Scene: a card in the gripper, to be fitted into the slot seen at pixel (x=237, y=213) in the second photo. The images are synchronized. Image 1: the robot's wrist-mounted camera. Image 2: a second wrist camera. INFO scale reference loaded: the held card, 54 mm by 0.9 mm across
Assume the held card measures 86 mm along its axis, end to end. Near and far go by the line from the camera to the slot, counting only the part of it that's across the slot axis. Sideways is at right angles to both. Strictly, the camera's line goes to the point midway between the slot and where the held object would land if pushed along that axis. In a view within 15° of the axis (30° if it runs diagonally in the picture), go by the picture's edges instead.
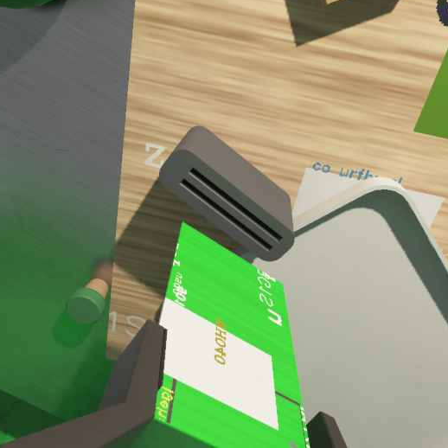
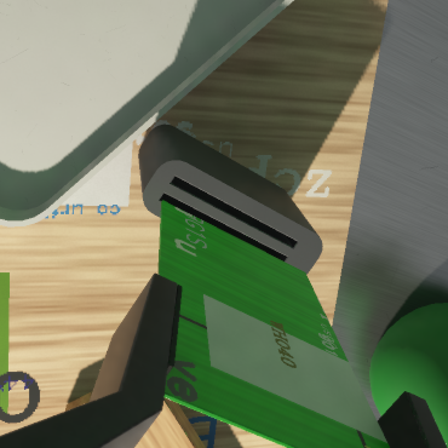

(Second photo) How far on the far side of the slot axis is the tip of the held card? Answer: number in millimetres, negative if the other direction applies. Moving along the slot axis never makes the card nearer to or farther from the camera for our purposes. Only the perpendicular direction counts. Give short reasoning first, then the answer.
The second photo: leading end at (235, 238), slot at (237, 213)
The first photo: leading end at (234, 254), slot at (227, 216)
Let g be the gap along the axis, d the offset away from the second photo's camera, and s the offset to the right in the second photo
s ≈ -3.9 mm
In the second photo it looks 6.9 mm out along the axis: 0.46 g + 0.89 d + 0.02 s = 6.9
In the first photo it looks 15.5 mm out along the axis: 0.45 g - 0.79 d + 0.42 s = 15.5
Solving: g = 27.2 mm, d = -6.2 mm
Final answer: -6.2
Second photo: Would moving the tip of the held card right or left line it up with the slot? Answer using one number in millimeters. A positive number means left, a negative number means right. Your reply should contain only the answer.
-3.9
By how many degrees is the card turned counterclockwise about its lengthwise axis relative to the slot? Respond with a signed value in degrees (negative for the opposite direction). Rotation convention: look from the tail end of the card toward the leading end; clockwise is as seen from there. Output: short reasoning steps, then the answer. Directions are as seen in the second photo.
Across its leading end, its midline runs from (165, 203) to (301, 271)
Matched to the slot, that would run from (167, 200) to (299, 273)
So it's rolled about 2° counterclockwise
Final answer: 2
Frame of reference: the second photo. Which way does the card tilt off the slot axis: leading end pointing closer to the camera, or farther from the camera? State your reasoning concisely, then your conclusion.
Leading end at (235, 238)
50 mm back along its center line: (259, 328)
If it were straight, that would be at (277, 335)
The difference has a component of 13.7 px closer to the camera
At about 3.47 px/mm, that's 13.7 / 3.47 = 3.9 mm
Its tail end leans asin(3.9 / 50) = 4° that way, so its leading end points farther from the camera
Final answer: farther
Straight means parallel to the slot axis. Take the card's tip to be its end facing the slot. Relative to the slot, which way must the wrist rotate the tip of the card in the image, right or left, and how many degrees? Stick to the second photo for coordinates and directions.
Left, 4 degrees
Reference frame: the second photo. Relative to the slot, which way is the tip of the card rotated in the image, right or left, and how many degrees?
Right, 4 degrees
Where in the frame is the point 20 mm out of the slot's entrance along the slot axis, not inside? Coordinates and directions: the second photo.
(249, 238)
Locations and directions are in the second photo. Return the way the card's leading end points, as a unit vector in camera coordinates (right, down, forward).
[-0.14, -0.22, 0.96]
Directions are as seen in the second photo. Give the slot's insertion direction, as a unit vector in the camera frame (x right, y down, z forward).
[-0.23, -0.27, 0.94]
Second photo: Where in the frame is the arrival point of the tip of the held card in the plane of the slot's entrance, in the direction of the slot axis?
(221, 204)
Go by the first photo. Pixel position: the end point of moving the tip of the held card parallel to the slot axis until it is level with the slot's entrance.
(238, 225)
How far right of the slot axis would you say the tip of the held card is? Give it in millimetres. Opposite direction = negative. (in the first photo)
6.3
